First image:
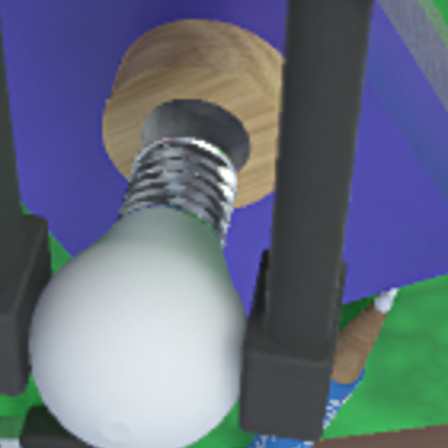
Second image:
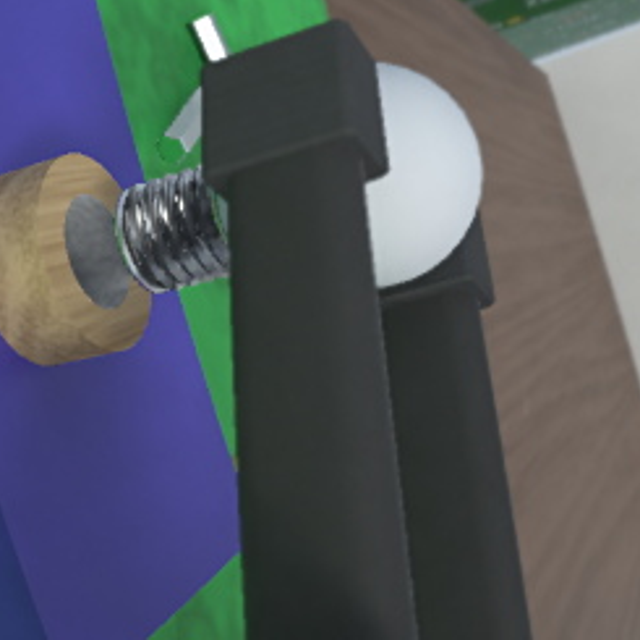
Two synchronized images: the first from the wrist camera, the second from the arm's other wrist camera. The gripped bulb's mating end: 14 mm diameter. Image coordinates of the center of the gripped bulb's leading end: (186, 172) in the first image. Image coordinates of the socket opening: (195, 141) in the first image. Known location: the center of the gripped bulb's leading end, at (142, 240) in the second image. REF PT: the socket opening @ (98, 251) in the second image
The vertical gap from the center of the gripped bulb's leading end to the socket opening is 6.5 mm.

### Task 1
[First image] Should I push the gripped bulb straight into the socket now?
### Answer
Yes. It's lined up and straight, so slide it straight in.
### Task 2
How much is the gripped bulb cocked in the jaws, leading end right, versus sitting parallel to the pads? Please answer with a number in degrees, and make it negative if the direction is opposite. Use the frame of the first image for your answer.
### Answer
0
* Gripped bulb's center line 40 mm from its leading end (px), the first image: (121, 413)
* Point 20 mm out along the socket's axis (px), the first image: (167, 246)
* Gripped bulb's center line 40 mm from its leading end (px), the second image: (451, 148)
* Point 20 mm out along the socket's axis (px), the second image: (240, 212)
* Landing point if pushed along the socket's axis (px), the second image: (98, 252)
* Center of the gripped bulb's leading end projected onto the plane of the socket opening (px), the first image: (195, 140)
